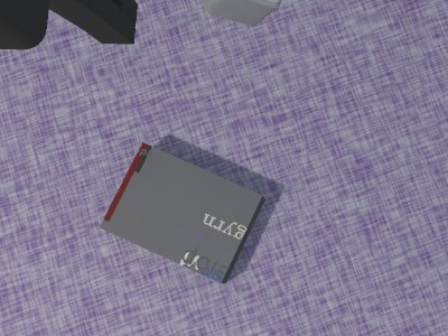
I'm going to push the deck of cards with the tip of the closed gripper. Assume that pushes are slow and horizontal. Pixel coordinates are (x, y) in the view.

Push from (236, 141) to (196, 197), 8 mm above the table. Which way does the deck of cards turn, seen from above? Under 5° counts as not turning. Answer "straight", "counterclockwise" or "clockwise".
straight
